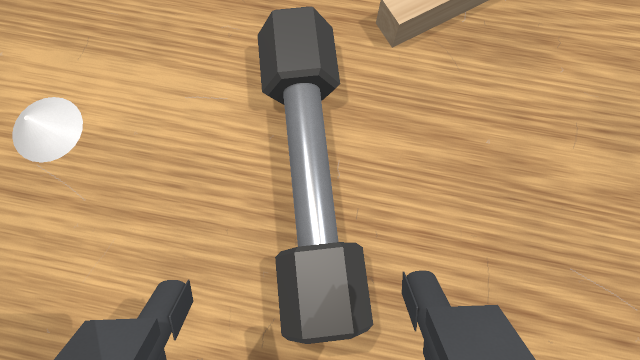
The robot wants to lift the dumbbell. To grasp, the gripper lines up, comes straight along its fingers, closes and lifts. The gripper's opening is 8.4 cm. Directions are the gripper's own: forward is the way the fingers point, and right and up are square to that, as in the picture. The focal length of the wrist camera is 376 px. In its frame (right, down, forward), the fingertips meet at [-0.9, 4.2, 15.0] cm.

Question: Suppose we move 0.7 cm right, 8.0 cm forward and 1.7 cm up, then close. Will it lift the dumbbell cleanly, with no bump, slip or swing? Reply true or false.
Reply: false
